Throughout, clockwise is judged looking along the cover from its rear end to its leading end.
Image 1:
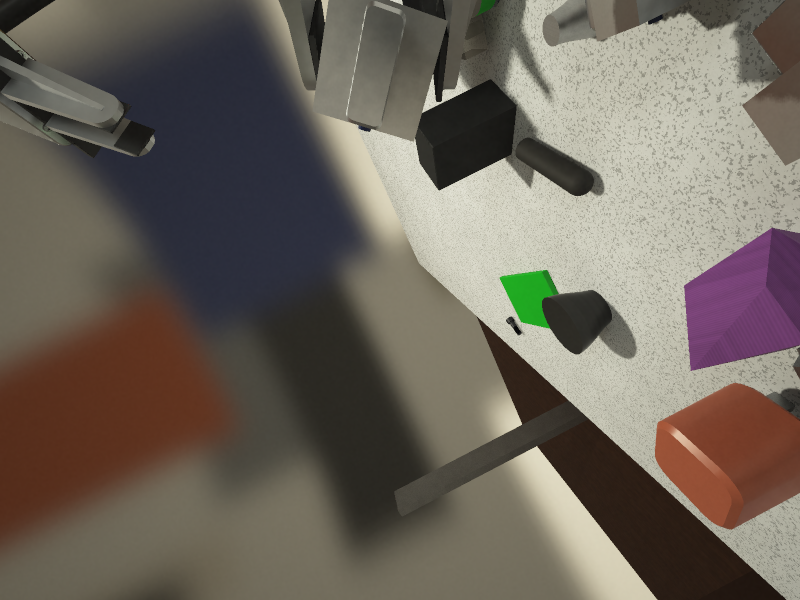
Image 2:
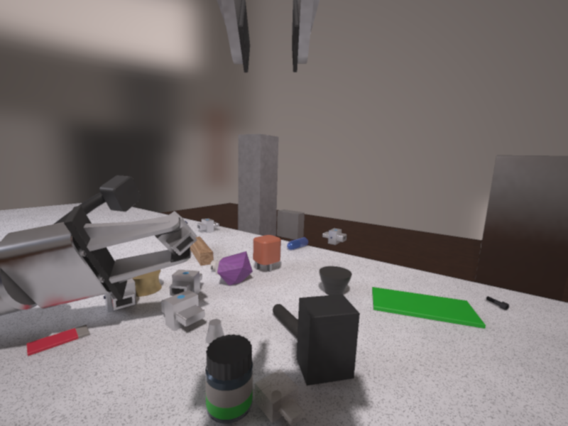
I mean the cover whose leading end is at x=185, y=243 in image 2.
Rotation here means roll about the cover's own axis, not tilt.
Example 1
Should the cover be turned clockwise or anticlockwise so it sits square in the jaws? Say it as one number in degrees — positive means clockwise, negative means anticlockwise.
-16
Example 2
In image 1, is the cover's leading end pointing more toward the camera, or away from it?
away
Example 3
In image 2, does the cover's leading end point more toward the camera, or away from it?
toward
